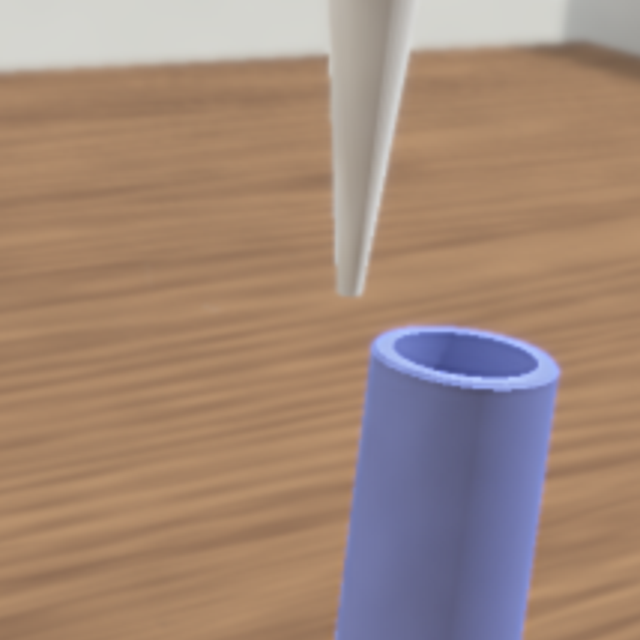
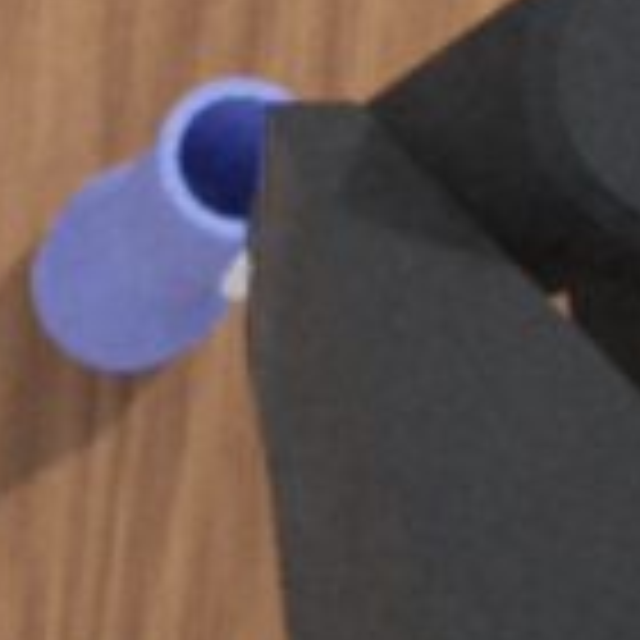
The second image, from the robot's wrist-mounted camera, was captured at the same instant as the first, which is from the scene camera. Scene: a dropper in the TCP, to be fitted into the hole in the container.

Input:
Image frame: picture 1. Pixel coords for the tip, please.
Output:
(349, 292)
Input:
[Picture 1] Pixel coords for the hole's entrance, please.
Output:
(465, 354)
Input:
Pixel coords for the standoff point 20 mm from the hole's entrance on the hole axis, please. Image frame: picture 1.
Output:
(494, 132)
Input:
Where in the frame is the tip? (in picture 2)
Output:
(232, 287)
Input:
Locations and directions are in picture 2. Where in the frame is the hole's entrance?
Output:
(241, 158)
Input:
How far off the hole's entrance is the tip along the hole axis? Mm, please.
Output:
6.8 mm
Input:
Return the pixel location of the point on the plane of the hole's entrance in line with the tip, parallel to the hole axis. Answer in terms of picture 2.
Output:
(218, 296)
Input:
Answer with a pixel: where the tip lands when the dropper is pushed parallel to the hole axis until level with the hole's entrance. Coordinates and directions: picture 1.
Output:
(339, 370)
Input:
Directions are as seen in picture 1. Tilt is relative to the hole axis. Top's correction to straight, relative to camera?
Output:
2° away from the camera.
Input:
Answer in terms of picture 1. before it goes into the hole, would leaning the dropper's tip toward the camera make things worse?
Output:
no
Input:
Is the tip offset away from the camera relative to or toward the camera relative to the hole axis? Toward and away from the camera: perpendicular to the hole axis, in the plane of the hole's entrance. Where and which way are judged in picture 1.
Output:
Toward
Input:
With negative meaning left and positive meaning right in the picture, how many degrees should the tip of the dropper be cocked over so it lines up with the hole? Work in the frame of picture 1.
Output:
-2°
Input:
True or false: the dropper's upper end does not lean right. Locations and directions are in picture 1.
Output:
true
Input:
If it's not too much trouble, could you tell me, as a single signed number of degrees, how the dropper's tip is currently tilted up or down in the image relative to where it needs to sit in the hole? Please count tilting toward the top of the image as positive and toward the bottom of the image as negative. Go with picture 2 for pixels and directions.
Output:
+3°
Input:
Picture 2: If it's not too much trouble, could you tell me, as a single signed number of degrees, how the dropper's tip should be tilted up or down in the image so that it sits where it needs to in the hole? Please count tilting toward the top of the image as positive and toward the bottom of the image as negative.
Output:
-3°
